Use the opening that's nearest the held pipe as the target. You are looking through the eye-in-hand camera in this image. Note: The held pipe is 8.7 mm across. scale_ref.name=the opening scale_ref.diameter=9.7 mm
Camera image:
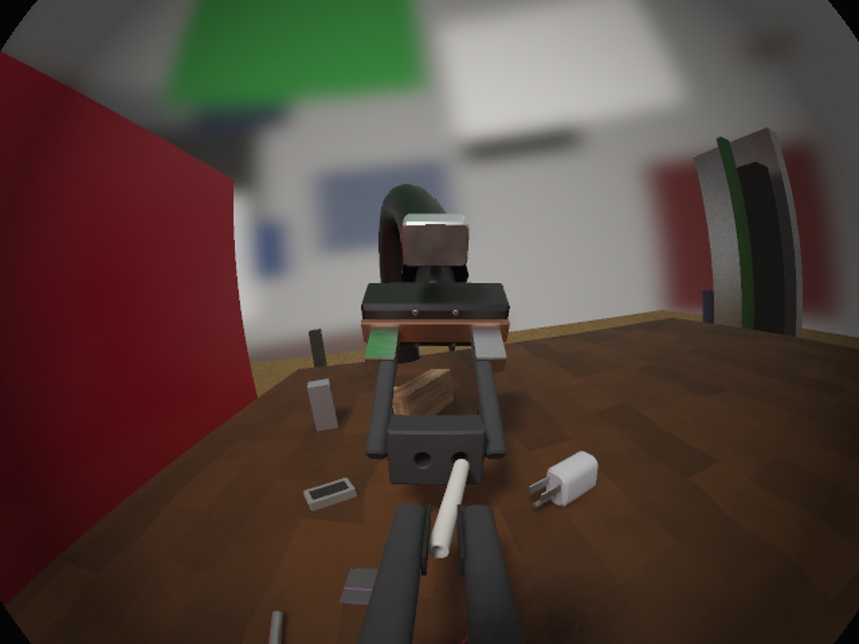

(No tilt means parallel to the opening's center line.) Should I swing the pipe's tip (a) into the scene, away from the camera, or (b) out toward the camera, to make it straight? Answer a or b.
b

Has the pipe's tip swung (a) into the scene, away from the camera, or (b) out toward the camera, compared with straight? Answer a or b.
a

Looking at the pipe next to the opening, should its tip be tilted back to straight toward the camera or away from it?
Its tip should be tilted back toward the camera.

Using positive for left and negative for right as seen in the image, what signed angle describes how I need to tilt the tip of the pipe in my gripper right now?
11°

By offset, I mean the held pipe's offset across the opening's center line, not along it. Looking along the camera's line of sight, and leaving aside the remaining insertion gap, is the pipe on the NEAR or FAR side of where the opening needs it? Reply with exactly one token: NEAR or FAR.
NEAR

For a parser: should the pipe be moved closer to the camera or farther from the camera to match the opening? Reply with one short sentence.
It should be moved farther from the camera.

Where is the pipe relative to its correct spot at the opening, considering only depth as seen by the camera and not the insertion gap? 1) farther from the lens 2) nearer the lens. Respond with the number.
2
